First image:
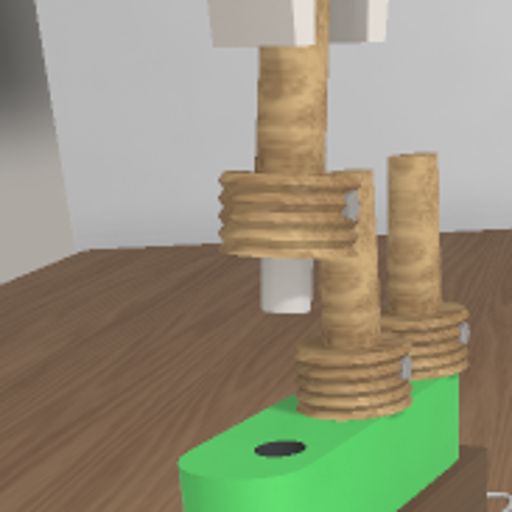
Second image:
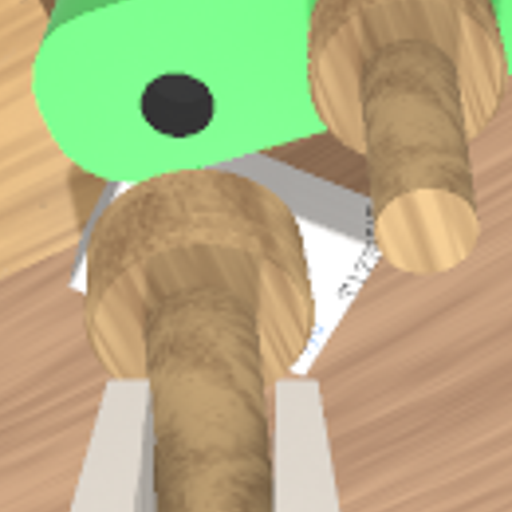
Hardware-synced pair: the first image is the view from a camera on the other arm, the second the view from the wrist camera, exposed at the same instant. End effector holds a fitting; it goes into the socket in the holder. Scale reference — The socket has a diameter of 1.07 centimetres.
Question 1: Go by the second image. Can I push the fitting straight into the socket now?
Not yet. Tilt the fitting's rear end 6.8 degrees left, pivoting on its tip. Shift the fitting 3.9 mm left and 0.6 mm away from the camera. Then push it straight in.

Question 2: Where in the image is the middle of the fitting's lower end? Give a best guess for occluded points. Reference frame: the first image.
x=285, y=310

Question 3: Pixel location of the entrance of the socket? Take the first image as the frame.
x=280, y=448

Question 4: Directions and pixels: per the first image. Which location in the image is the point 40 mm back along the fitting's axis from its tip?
x=293, y=68

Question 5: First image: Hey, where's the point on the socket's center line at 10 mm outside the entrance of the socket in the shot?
x=276, y=399

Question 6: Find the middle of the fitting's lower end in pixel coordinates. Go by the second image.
x=191, y=209

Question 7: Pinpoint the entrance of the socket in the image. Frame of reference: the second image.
x=177, y=105

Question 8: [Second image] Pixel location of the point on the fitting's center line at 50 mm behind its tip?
x=214, y=499

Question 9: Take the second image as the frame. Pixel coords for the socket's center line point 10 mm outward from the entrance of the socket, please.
x=171, y=142

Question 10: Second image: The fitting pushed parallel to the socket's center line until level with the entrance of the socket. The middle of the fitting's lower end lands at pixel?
x=205, y=106

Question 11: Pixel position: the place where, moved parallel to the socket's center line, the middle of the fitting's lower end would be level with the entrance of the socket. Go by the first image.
x=295, y=443

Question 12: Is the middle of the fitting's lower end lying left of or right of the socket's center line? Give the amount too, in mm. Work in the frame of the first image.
right, 3.1 mm

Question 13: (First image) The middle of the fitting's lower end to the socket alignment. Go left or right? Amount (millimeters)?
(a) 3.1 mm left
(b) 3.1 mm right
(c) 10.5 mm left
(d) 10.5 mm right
a
